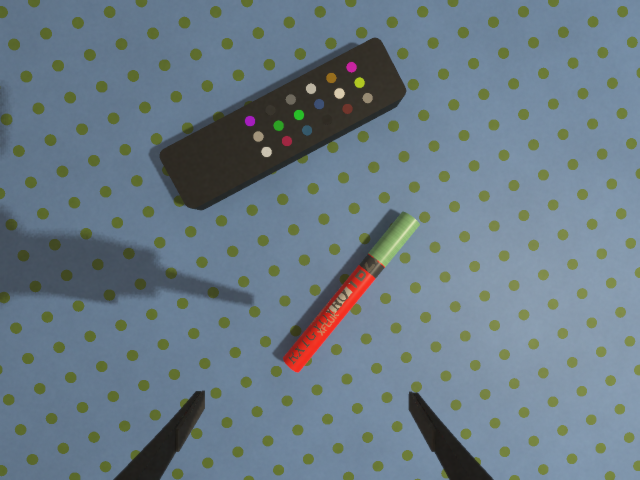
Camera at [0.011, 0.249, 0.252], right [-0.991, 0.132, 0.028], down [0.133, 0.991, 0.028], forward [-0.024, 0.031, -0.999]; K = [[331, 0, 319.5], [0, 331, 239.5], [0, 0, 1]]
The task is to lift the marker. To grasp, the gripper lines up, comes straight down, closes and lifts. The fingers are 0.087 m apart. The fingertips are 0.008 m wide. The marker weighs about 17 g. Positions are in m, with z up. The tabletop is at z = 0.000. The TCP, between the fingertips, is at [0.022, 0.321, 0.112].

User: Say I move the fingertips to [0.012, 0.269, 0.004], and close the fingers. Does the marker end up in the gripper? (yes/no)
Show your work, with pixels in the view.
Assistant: Open fingertips: [255, 255] and [371, 257]
Their height above the table: 0.004 m
Way in: a finger hits the marker at [378, 260].
Answer: no

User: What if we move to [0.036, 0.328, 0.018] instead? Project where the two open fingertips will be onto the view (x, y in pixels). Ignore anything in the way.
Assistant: [229, 343] and [351, 345]

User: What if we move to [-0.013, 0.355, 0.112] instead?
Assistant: [298, 464] and [496, 464]
